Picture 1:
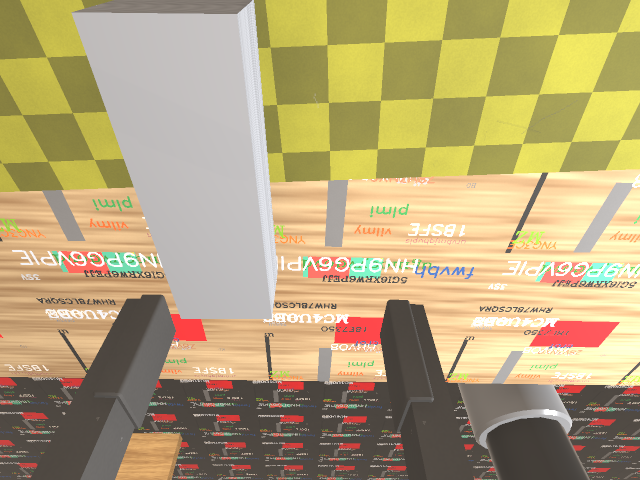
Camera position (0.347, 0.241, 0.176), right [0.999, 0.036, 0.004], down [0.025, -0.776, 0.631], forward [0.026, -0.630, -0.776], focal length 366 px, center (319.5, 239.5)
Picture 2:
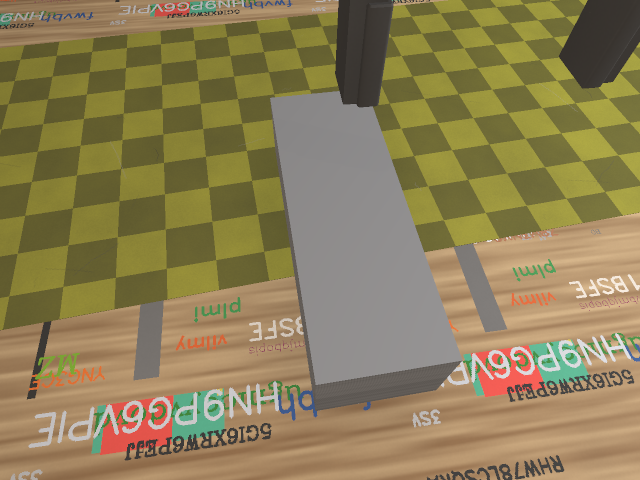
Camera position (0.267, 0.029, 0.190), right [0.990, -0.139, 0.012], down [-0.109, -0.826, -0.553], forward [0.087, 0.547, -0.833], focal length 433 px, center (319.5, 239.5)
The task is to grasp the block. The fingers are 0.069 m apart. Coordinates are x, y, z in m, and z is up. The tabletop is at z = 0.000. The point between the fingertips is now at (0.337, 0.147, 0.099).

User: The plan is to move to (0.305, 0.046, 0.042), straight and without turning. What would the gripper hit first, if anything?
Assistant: Nothing
